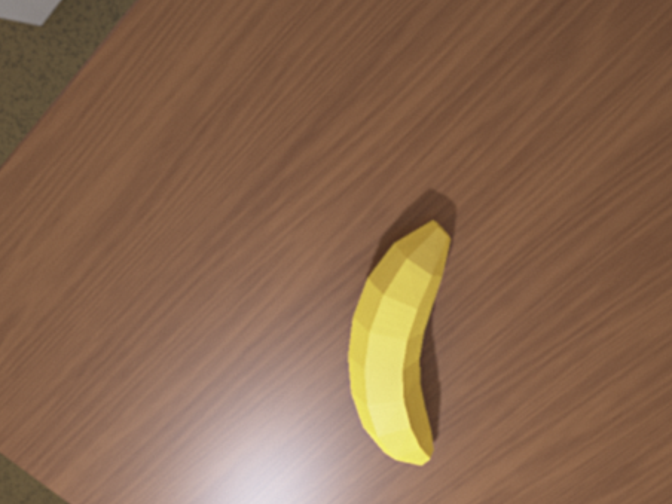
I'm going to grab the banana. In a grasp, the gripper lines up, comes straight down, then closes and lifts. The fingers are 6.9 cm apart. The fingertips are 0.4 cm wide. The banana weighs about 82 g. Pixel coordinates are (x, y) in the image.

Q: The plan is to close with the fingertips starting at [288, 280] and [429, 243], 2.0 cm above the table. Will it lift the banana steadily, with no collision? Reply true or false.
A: false
